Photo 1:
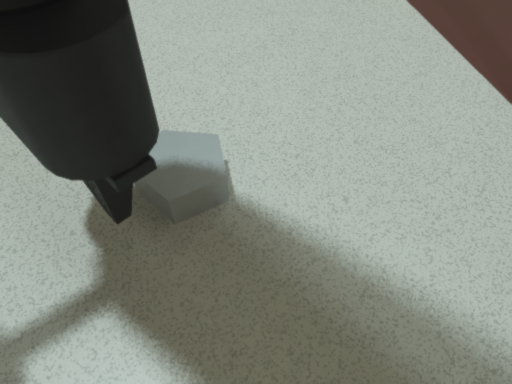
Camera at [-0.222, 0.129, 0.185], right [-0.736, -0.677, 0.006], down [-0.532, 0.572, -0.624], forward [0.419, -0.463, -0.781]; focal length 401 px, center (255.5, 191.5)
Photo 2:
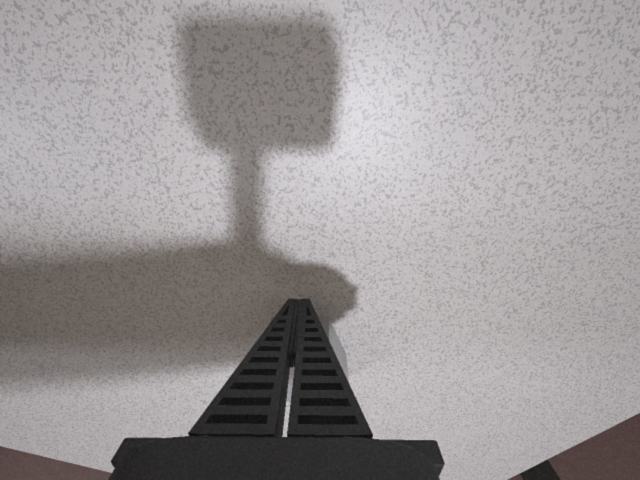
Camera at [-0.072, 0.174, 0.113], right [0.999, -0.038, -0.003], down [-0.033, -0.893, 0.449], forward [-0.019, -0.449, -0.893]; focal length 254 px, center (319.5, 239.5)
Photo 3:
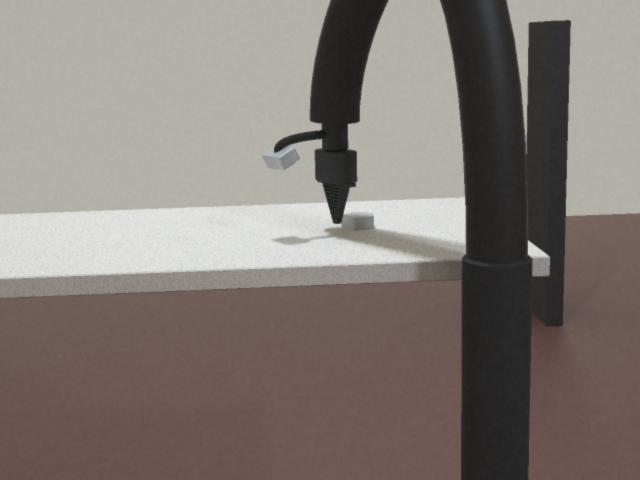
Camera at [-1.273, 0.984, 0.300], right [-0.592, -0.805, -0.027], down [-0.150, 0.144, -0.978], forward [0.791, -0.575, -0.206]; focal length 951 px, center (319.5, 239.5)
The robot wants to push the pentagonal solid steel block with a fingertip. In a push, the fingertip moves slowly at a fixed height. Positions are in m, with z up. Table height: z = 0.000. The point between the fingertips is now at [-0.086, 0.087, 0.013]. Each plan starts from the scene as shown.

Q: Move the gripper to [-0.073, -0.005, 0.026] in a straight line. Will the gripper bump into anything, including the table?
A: Yes.

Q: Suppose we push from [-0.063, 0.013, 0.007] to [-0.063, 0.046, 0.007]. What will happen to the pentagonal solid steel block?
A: It slides, and turns counterclockwise by about 35° (seen from above).

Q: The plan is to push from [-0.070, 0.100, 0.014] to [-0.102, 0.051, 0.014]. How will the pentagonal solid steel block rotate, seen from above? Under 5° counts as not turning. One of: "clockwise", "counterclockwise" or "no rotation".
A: counterclockwise

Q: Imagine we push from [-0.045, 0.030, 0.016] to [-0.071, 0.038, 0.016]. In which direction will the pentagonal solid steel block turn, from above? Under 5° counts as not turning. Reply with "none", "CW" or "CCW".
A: none

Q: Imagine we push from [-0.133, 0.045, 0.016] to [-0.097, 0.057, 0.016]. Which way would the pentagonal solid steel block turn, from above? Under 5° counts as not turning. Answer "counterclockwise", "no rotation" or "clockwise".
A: clockwise

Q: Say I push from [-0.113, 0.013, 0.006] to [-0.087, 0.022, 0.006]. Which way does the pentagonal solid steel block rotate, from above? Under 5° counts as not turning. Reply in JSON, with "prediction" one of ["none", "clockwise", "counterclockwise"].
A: {"prediction": "counterclockwise"}

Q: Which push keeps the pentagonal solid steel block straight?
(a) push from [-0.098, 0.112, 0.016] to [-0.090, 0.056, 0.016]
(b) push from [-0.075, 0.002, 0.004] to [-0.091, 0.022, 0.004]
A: (a)

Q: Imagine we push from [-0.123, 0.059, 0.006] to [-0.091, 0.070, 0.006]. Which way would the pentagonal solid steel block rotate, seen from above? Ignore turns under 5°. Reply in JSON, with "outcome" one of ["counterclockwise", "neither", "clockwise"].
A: {"outcome": "clockwise"}

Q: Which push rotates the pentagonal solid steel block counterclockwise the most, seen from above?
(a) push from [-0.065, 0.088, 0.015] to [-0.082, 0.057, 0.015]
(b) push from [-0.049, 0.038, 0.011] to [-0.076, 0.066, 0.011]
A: (b)

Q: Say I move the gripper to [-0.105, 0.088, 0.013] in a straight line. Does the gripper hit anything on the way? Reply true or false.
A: false
